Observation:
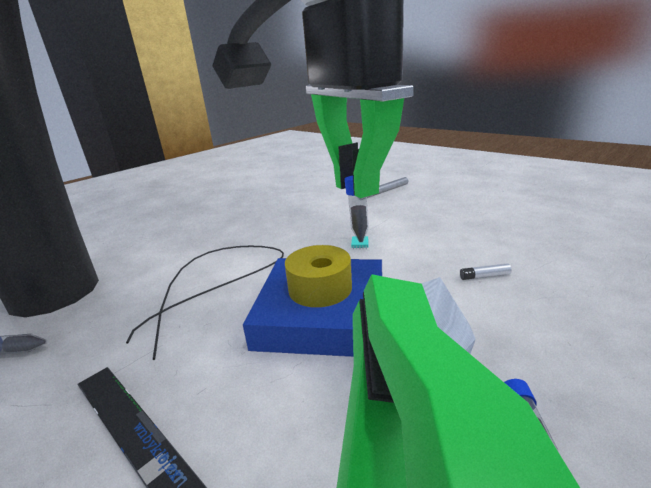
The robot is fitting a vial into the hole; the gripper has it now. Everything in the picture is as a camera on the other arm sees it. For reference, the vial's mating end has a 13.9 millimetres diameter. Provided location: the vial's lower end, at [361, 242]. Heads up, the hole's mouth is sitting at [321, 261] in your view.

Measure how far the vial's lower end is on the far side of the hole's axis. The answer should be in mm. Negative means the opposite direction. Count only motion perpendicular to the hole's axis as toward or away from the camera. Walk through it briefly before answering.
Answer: Bottom at [361, 242], hole at [321, 261]
Gap along the axis ≈ 5.4 mm
Pushed straight in, it lands at [361, 248]
Its miss has a component of 10.6 px further from the camera
Scale that way ≈ 0.61 px/mm
Offset = 10.6 / 0.61 = 17.4 mm
So: 17.4
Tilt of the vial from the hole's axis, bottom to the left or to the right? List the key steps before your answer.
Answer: Bottom at [361, 242]
30 mm back along its center line: [358, 206]
If it were straight, that would be at [360, 207]
The difference has a component of 1.6 px to the left
At about 1.31 px/mm, that's 1.6 / 1.31 = 1.2 mm
Its upper end leans asin(1.2 / 30) = 2° that way, so its bottom points to the right
So: right
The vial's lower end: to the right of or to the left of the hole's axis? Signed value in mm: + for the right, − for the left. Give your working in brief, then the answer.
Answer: Bottom at [361, 242], hole at [321, 261]
Gap along the axis ≈ 5.4 mm
Pushed straight in, it lands at [361, 248]
Its miss has a component of 40.7 px to the right
Scale that way ≈ 1.27 px/mm
Offset = 40.7 / 1.27 = 32.0 mm
So: 32.0
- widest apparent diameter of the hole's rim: 21 px
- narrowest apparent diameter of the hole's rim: 10 px
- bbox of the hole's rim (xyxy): [311, 256, 331, 266]
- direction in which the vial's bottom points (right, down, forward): [0.11, 0.92, 0.38]
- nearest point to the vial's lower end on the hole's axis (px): [320, 255]
